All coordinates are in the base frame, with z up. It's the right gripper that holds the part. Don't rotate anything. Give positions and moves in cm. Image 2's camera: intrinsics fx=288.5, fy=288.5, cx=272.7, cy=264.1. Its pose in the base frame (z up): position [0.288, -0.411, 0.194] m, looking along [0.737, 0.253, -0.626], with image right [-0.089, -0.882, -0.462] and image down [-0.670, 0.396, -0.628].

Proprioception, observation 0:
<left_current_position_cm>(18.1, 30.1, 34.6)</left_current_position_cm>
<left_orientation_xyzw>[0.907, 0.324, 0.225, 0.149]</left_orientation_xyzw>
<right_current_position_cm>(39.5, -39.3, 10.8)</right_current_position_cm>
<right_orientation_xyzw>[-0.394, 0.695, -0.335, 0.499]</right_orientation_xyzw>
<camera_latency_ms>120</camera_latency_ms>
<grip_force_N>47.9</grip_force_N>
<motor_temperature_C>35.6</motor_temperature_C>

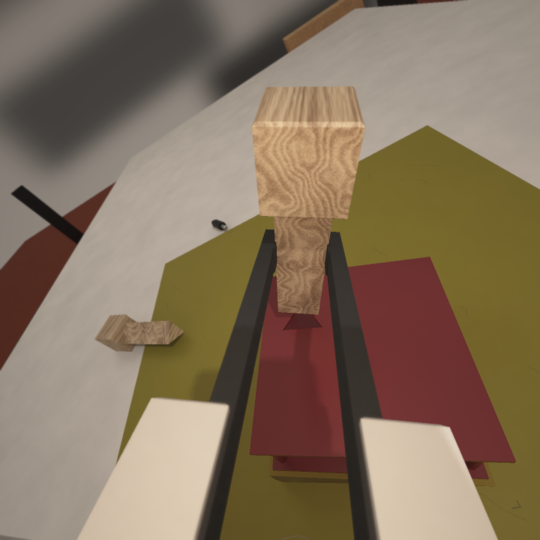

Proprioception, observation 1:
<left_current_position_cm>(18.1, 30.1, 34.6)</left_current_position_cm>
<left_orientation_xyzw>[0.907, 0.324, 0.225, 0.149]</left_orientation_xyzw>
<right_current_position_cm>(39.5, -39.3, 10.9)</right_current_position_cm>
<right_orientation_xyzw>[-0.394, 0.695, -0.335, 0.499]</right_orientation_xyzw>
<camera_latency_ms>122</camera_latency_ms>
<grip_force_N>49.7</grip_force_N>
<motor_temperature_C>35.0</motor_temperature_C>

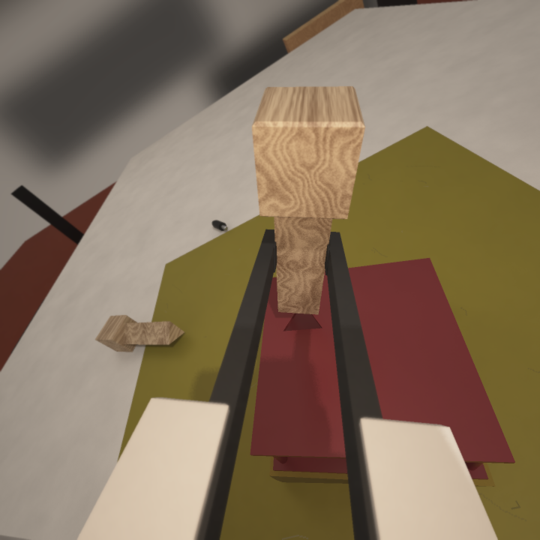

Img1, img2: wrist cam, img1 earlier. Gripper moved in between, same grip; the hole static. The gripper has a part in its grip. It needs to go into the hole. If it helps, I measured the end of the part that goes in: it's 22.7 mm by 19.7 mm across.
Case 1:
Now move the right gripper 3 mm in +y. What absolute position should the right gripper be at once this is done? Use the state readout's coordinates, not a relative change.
(39.5, -39.0, 10.9)

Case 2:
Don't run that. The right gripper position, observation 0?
(39.5, -39.3, 10.8)

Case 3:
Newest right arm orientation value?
[-0.394, 0.695, -0.335, 0.499]
